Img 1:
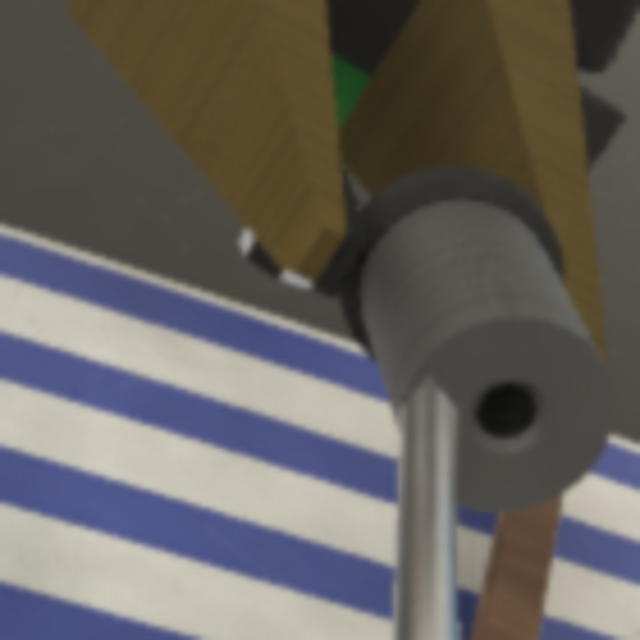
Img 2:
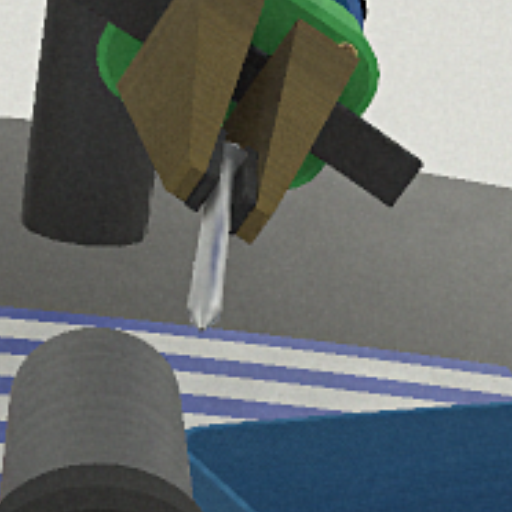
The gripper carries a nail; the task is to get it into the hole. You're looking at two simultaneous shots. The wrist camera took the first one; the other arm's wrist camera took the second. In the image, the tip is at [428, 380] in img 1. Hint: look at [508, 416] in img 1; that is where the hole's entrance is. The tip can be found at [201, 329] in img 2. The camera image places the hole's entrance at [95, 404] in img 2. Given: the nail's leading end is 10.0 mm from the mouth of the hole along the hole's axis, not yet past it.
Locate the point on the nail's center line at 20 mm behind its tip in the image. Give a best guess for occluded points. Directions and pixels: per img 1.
[426, 525]

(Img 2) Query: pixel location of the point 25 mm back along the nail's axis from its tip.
[211, 253]

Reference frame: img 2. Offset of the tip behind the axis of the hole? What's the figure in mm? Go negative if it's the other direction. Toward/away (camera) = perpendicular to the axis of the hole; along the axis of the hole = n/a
-1.9

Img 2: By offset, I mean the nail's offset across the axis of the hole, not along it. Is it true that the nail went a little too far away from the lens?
No

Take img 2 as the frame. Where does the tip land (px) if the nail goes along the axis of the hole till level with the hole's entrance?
[209, 376]

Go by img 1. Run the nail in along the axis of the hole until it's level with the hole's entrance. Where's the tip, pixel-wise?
[407, 322]

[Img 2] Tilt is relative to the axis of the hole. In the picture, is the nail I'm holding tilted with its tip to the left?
Yes

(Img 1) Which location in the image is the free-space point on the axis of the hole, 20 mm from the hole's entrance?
[563, 550]

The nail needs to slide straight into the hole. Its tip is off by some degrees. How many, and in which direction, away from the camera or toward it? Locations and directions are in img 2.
5 degrees, toward the camera.
